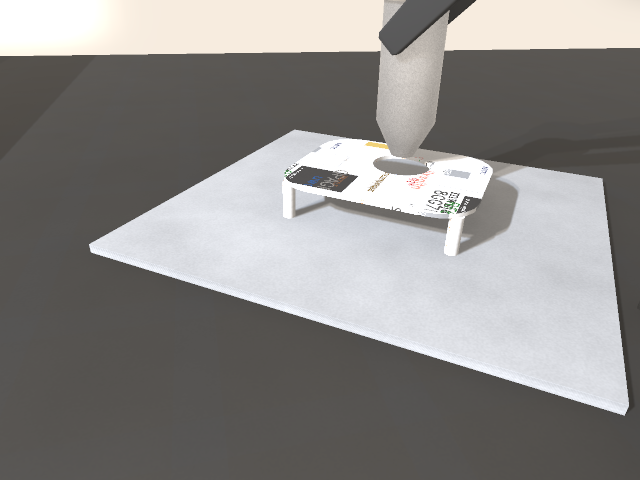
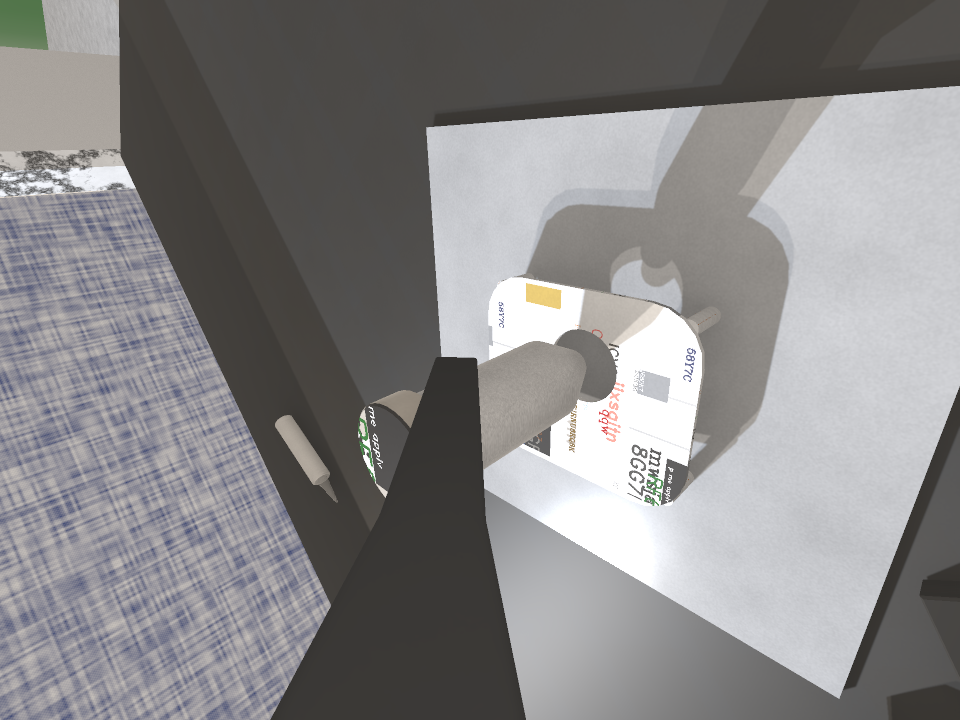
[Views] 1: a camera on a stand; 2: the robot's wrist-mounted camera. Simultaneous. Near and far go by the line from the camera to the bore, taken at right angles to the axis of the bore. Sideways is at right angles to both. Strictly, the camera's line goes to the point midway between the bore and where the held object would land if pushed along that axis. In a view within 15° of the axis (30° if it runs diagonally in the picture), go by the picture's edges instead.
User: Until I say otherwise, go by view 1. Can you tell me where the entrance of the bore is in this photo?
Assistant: (401, 164)

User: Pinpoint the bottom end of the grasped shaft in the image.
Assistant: (402, 153)

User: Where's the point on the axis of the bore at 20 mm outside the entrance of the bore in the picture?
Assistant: (406, 116)

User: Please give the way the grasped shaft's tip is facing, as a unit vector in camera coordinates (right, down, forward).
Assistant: [-0.01, 0.87, 0.50]

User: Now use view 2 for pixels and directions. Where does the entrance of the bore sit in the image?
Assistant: (582, 366)

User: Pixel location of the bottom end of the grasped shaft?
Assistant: (573, 364)

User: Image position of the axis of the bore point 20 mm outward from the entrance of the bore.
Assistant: (541, 388)

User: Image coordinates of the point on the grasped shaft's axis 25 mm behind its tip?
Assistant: (519, 394)

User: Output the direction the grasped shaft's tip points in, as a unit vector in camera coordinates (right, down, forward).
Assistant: [0.70, -0.32, 0.64]

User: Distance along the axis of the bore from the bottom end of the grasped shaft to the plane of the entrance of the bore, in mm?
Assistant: 4.1 mm

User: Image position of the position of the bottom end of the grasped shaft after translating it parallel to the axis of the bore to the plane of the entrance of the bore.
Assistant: (580, 360)

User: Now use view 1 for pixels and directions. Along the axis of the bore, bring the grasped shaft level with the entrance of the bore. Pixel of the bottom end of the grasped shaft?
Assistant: (401, 163)

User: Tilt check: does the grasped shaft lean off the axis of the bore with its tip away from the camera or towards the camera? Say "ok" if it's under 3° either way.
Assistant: ok

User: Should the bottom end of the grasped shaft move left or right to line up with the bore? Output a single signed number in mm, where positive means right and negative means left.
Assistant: 0.2

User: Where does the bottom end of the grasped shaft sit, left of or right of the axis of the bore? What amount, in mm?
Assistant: 0.2 mm left

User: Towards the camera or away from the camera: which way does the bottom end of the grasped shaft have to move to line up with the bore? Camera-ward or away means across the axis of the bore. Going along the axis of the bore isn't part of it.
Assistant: Towards

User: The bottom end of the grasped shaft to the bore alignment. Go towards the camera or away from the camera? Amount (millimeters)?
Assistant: 1.9 mm towards

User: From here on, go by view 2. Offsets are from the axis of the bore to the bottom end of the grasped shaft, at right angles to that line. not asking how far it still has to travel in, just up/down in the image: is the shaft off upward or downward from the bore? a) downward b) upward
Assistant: b

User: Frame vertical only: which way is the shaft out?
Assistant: Toward the top
